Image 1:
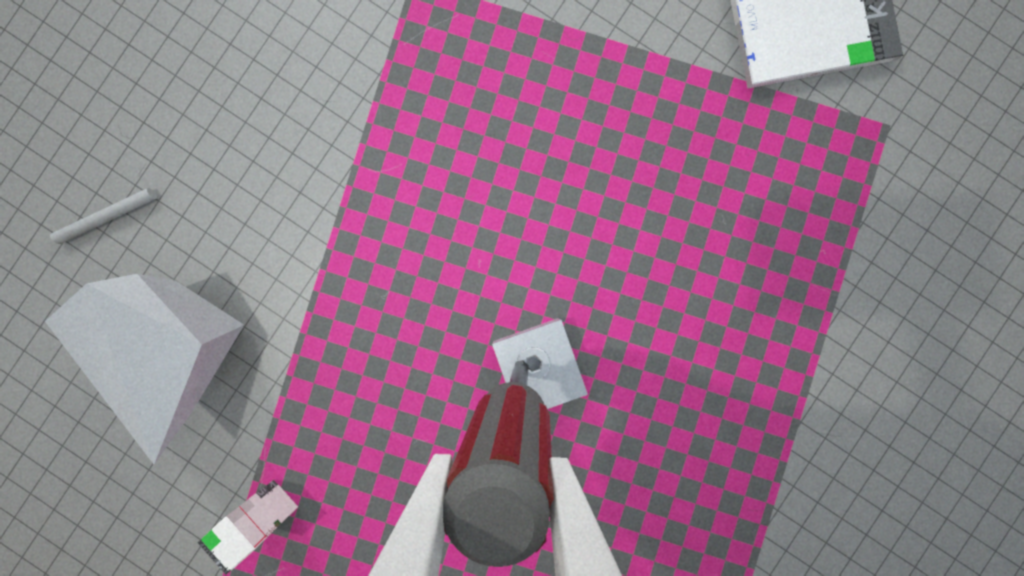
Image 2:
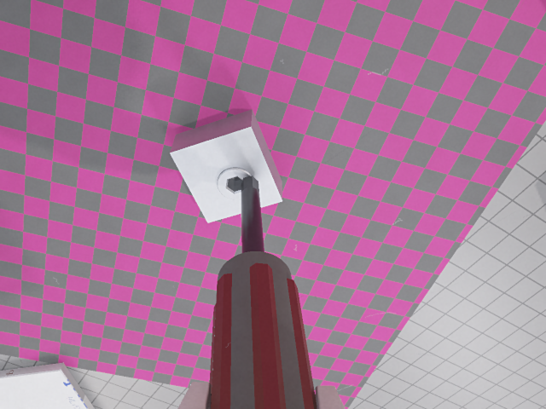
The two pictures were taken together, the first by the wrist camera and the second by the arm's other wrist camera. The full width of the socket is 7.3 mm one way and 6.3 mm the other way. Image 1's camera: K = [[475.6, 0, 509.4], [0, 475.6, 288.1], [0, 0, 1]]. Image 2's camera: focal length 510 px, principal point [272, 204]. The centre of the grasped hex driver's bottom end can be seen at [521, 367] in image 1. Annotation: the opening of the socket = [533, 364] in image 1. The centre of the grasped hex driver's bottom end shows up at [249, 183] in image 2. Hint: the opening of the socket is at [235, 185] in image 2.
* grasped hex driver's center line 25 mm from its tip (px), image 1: [518, 382]
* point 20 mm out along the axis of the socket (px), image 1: [535, 371]
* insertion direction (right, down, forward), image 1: [0.01, 0.01, 1.00]
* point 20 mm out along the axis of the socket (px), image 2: [232, 215]
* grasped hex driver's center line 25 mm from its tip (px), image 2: [251, 216]
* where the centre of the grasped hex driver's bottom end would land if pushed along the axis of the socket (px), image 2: [249, 182]
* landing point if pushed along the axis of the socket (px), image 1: [521, 366]
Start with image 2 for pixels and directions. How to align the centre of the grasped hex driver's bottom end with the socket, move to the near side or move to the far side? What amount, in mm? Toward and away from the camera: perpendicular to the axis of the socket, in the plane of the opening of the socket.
1.8 mm to the far side
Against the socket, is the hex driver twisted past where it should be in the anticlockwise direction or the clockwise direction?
clockwise
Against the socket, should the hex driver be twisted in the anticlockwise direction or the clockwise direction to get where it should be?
anticlockwise
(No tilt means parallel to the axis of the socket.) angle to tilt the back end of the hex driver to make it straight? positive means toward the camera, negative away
-6°
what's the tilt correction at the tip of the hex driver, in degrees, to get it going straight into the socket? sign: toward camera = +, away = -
+6°
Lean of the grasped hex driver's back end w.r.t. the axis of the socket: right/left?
right
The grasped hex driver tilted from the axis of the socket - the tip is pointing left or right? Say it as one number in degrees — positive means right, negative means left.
-3
